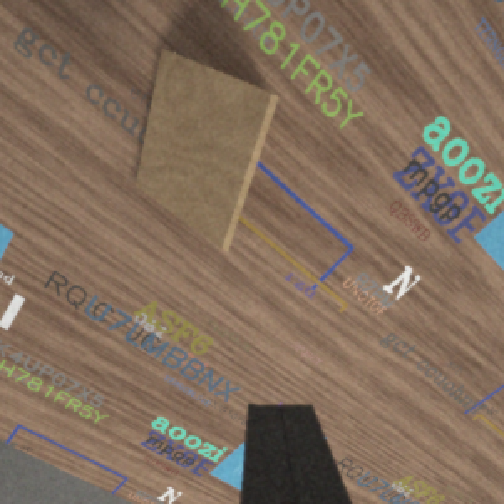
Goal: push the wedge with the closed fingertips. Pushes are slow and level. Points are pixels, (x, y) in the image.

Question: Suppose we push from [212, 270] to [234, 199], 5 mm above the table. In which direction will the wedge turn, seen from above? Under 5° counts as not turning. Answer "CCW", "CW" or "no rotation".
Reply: CCW
